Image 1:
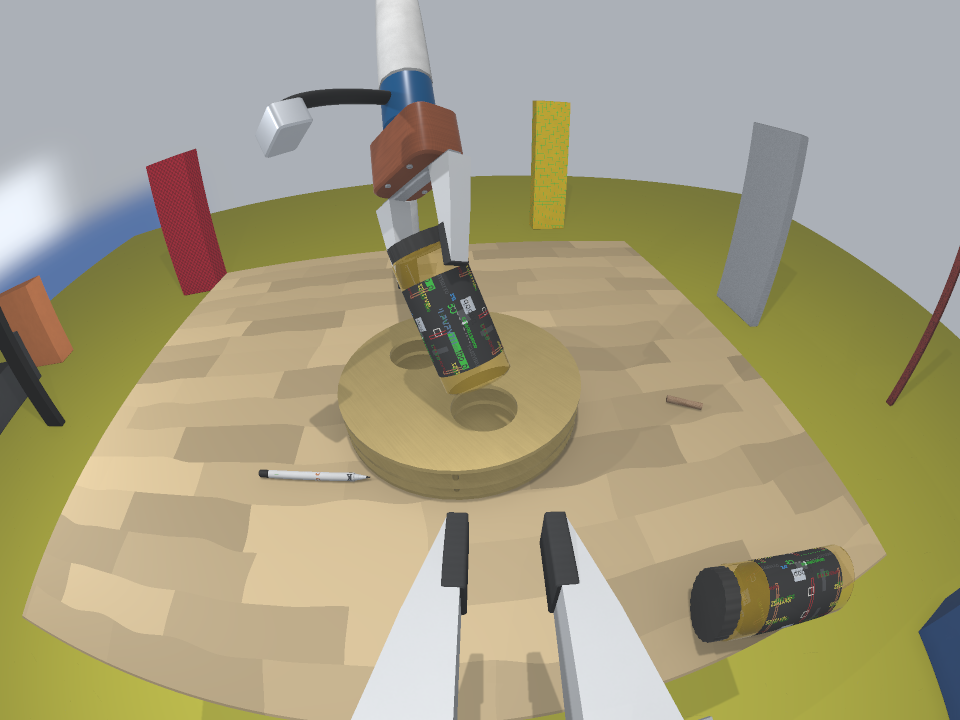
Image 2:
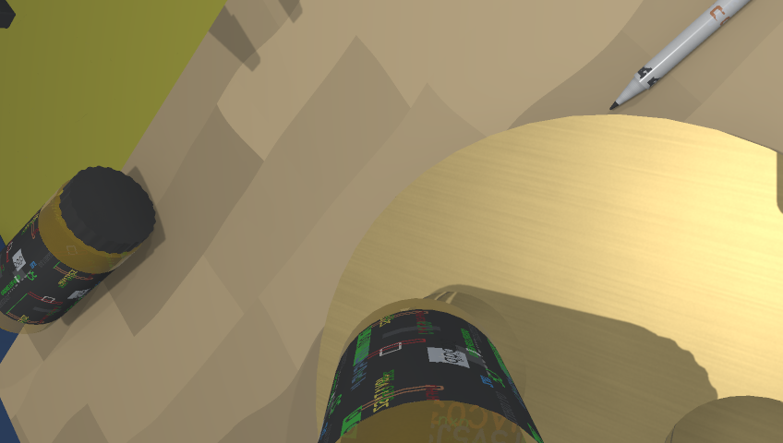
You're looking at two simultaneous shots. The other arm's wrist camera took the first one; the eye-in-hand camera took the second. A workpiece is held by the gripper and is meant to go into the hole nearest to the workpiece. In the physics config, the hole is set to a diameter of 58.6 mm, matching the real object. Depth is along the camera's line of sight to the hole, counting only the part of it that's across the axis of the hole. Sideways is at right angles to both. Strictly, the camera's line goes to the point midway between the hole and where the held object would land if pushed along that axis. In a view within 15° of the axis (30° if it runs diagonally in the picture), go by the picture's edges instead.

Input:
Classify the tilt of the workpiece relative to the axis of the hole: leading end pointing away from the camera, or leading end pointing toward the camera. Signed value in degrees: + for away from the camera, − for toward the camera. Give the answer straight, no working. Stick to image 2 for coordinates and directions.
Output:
27
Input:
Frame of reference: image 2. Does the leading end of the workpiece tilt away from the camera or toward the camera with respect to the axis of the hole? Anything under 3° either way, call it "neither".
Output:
Away
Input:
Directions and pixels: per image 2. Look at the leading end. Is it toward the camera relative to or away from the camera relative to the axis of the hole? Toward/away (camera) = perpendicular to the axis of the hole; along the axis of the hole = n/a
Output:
Toward
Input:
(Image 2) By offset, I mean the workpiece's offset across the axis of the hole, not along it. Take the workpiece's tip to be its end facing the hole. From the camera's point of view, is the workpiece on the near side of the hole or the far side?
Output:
The near side.
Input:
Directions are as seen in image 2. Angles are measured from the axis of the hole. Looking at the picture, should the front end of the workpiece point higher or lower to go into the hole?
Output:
lower
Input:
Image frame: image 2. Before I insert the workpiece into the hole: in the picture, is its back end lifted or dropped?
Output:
Dropped
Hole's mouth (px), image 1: (484, 406)
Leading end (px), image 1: (478, 380)
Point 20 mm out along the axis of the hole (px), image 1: (483, 389)
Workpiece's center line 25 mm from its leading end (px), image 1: (467, 352)
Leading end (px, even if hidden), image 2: (419, 376)
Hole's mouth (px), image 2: (454, 366)
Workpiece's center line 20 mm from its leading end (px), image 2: (421, 399)
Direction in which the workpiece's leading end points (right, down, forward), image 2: [0.00, -0.12, 0.99]
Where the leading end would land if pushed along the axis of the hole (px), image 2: (459, 358)
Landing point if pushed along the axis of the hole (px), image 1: (479, 407)
